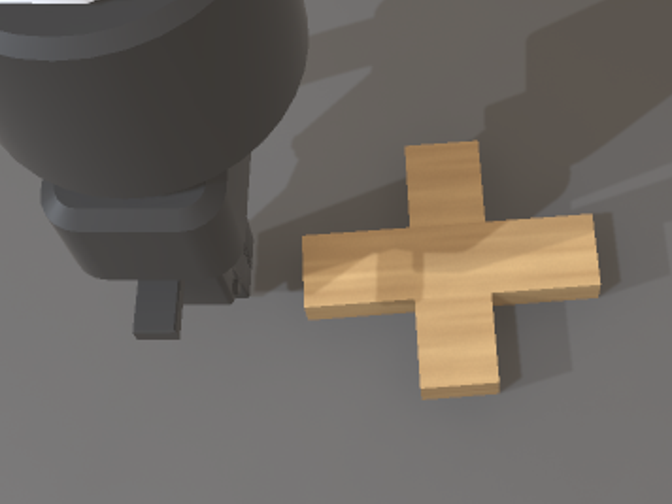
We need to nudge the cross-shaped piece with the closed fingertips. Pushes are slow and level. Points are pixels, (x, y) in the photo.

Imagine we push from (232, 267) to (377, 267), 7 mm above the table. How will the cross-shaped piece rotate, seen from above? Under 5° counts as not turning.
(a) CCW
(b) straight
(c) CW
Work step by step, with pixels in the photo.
In the photo, it goes mostly right.
The center of mass is at (450, 266).
The push's line passes through the center of mass.
Pushing right, through the center of mass, slides it with almost no turn.
Answer: b
